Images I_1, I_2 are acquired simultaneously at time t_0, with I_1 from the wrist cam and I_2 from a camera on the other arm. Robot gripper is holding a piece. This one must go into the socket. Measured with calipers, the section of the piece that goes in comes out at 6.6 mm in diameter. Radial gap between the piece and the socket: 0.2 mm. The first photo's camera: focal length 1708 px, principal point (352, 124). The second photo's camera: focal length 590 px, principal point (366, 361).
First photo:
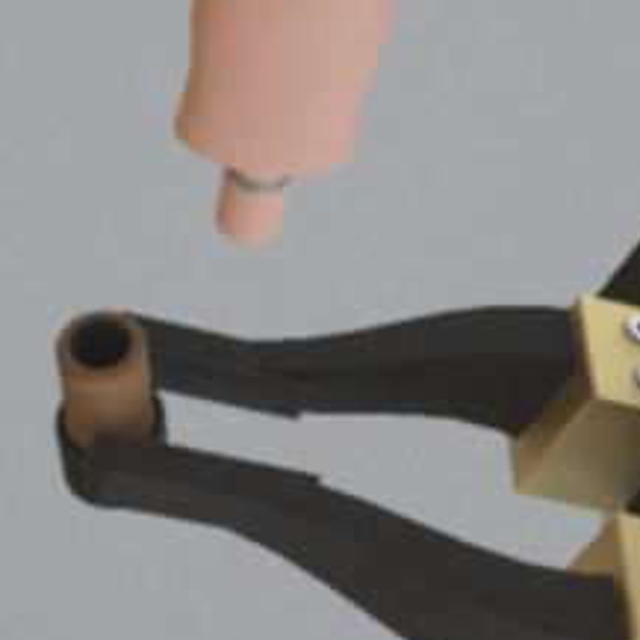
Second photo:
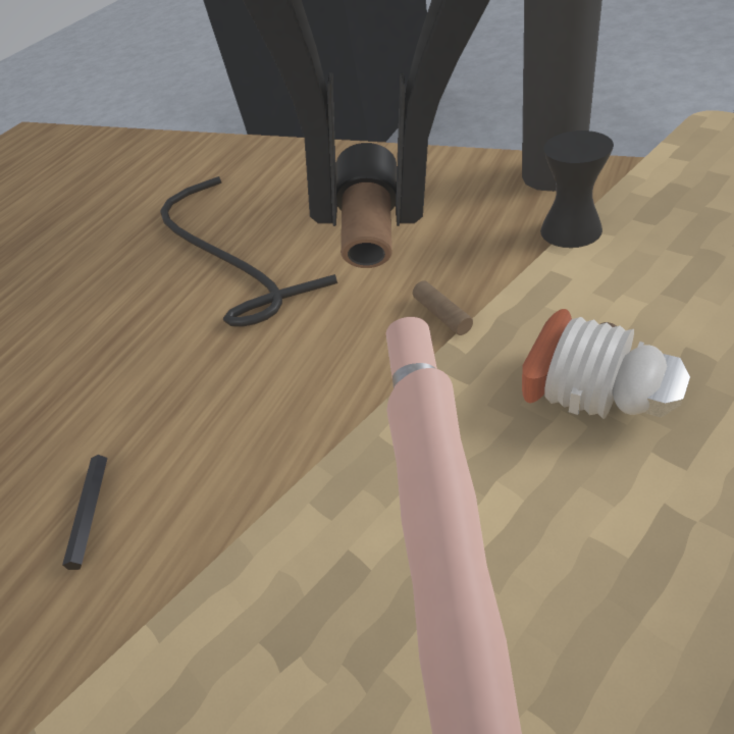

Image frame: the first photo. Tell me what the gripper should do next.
Tilt the piece's back end 8.1° left and 6.2° away from the camera, pivoting on its tip. Shift the piece 16.6 mm left and 8.0 mm away from the camera. Then slide it straight in.
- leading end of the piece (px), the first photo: (247, 219)
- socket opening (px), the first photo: (100, 343)
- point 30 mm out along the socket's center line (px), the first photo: (75, 158)
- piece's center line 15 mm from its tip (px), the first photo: (267, 123)
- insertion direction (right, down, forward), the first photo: [-0.02, 0.71, 0.70]
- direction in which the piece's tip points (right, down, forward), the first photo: [-0.17, 0.64, 0.75]
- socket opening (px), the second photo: (366, 254)
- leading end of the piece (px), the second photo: (407, 330)
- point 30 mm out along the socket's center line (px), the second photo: (366, 391)
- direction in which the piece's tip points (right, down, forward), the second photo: [-0.09, -0.81, 0.58]
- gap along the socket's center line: 27.4 mm
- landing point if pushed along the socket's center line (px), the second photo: (402, 193)
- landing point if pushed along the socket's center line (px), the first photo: (252, 385)

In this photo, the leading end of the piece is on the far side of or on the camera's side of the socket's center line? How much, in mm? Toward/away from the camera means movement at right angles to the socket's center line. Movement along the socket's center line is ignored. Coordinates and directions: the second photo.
17.1 mm to the camera's side

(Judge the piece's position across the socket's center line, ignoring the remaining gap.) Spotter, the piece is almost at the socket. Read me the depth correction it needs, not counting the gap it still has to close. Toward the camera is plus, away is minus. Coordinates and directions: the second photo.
-17.1 mm
